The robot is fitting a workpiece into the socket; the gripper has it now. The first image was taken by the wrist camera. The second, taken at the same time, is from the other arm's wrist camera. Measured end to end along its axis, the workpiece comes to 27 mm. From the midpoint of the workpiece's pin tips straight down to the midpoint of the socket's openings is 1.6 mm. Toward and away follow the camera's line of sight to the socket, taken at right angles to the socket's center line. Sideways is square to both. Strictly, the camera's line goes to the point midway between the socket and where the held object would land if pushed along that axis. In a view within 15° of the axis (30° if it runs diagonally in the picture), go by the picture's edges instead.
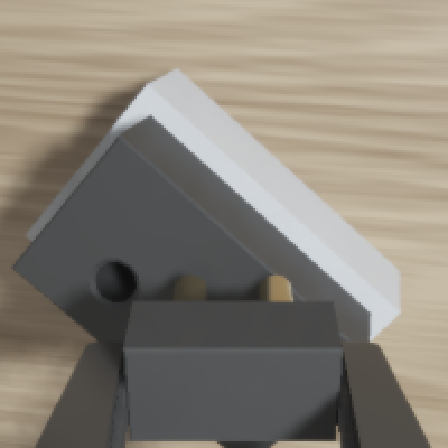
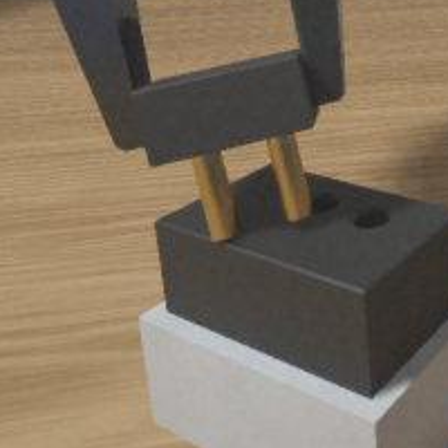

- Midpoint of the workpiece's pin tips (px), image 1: (232, 289)
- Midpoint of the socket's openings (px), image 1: (145, 310)
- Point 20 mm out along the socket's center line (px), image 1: (107, 364)
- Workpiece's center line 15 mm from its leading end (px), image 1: (232, 343)
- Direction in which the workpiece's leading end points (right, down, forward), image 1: [0.00, -0.48, 0.88]
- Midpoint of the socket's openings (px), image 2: (345, 210)
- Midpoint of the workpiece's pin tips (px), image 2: (263, 224)
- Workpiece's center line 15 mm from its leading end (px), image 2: (242, 139)
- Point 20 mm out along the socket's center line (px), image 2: (337, 104)
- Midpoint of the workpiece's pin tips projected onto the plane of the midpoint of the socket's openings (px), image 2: (264, 232)
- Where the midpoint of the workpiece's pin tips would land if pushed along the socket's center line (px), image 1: (234, 286)

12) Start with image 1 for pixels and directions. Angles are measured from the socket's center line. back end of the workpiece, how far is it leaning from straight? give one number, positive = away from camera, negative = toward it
+3°

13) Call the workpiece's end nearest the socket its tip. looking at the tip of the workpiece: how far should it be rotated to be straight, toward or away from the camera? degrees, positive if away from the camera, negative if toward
+3°

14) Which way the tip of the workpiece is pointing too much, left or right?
It points too much to the left.

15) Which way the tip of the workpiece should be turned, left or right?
It should be turned to the right.

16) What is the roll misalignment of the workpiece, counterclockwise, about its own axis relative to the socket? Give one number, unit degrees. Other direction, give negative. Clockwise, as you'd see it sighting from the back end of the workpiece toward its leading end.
40

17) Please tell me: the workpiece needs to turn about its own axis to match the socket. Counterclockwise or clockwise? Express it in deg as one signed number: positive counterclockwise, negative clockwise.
-40

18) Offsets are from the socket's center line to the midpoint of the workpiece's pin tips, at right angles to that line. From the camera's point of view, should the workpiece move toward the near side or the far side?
Toward the far side.

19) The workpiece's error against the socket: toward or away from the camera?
Toward

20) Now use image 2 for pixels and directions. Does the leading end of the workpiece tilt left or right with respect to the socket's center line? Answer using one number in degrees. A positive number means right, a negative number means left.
8
